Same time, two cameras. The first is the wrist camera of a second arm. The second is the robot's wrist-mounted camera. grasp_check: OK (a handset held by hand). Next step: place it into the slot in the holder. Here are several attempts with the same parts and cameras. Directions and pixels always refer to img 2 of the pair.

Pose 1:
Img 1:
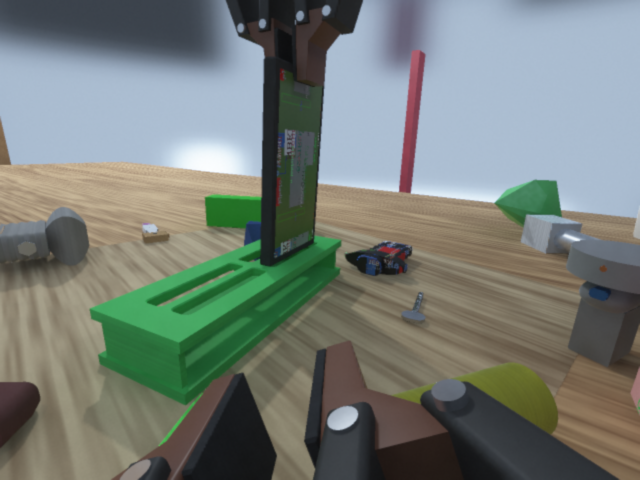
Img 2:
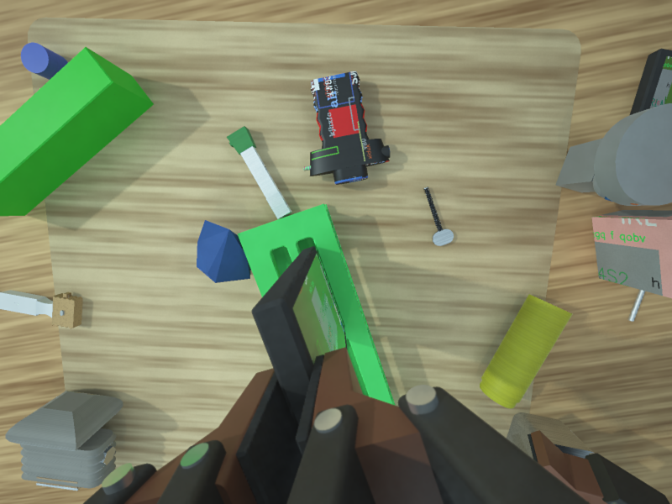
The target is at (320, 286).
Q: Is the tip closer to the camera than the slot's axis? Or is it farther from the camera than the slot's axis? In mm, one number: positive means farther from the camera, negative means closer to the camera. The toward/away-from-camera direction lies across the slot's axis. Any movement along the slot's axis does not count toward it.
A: 3.2

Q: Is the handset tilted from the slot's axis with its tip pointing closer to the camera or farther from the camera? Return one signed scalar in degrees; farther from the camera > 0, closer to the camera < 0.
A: 2

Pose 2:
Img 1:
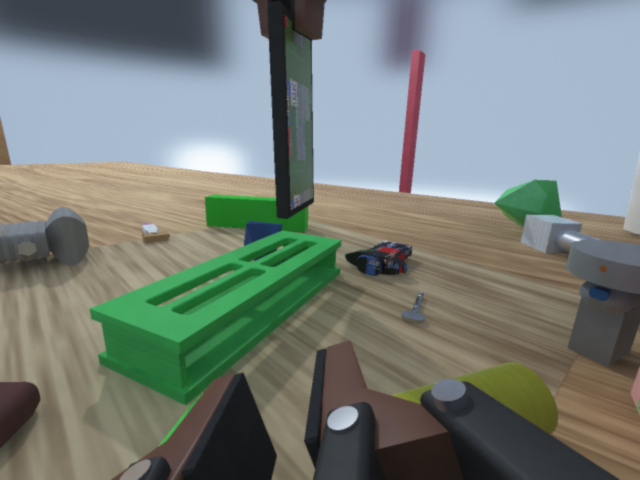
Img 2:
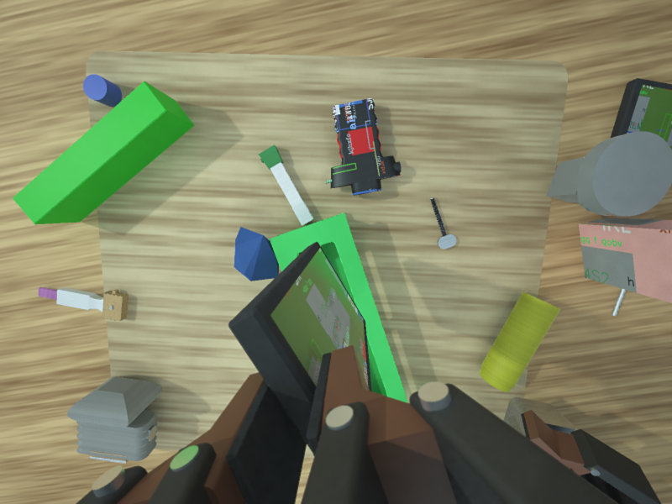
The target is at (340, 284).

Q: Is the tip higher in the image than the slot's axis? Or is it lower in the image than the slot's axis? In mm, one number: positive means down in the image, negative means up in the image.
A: -6.9

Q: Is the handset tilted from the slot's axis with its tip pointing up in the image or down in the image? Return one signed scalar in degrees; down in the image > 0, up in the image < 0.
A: -1

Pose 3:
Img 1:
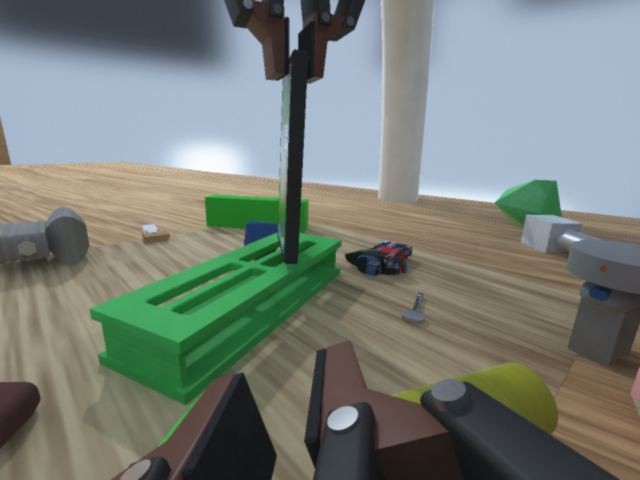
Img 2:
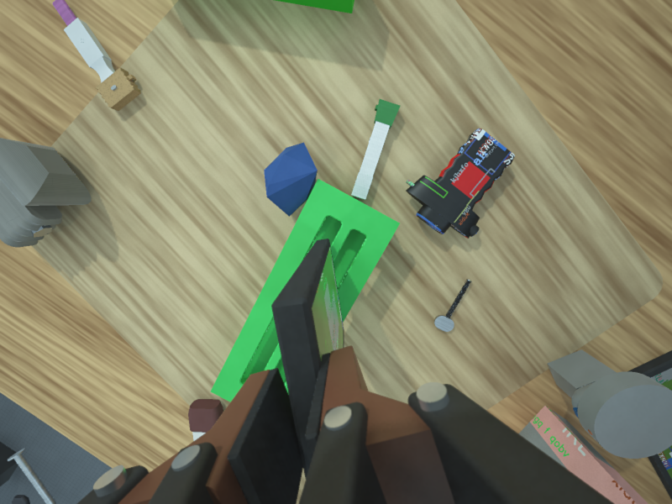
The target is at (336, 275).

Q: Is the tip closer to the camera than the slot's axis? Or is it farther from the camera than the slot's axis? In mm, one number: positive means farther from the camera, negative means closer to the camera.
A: 6.7

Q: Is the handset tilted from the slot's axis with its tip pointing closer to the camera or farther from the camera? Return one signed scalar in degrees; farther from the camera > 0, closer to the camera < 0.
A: 1

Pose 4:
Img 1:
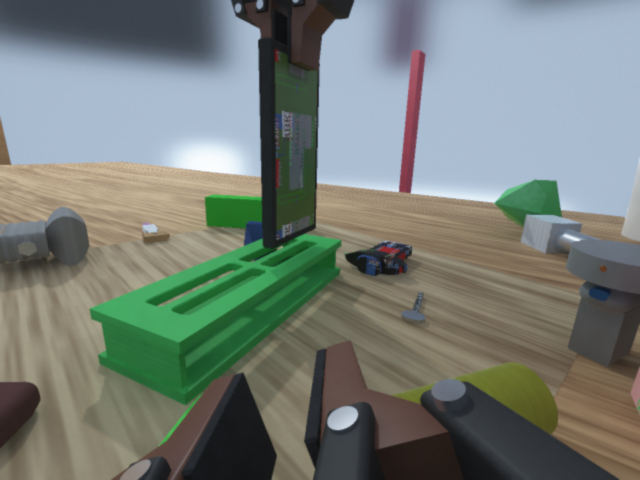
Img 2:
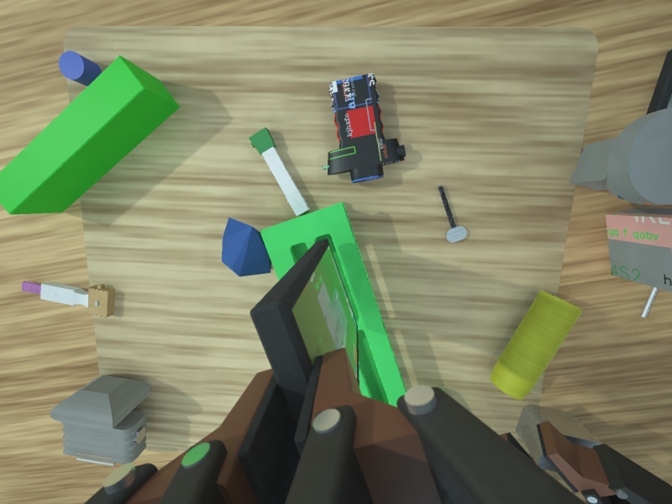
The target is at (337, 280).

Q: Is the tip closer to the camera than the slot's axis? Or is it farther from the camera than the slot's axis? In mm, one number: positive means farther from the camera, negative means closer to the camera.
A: 0.0

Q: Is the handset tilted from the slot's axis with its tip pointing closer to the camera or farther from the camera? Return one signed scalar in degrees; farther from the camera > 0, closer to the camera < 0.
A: 0

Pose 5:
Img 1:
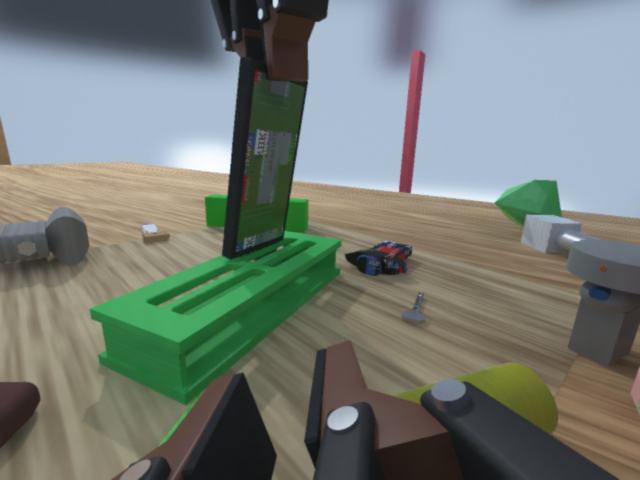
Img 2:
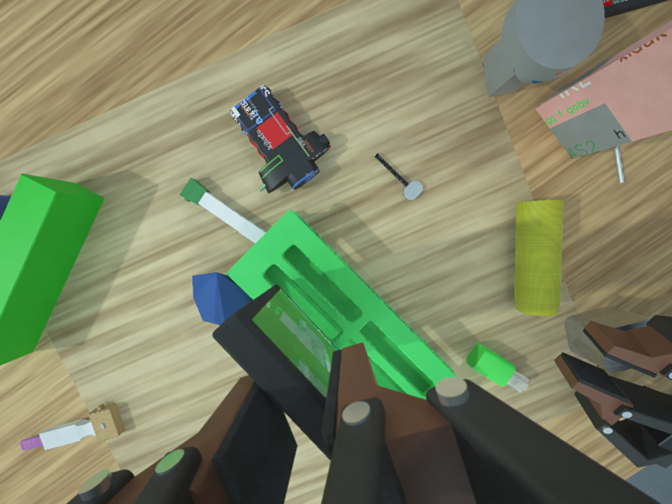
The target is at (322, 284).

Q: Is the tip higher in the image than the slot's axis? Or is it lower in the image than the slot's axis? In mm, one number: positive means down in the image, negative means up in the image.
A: 23.7

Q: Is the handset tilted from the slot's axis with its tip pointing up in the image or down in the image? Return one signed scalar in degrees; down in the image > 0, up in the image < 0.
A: 7

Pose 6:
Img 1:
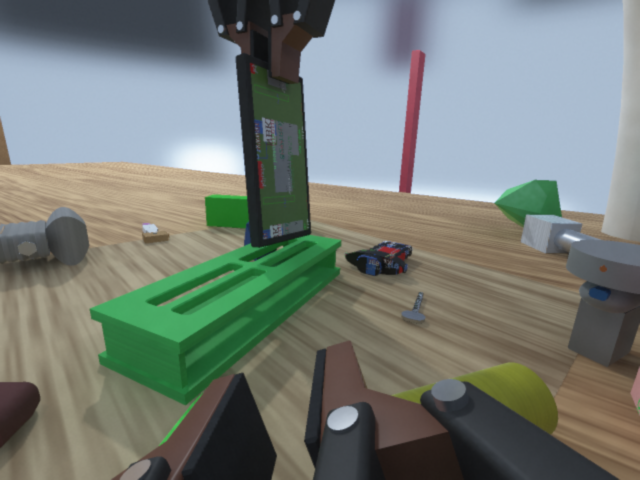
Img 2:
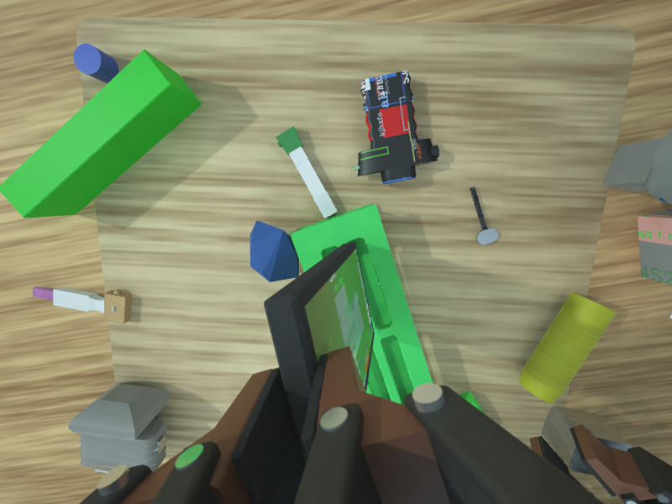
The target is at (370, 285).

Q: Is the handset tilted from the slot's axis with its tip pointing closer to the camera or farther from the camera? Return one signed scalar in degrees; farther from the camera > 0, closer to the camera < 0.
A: 4
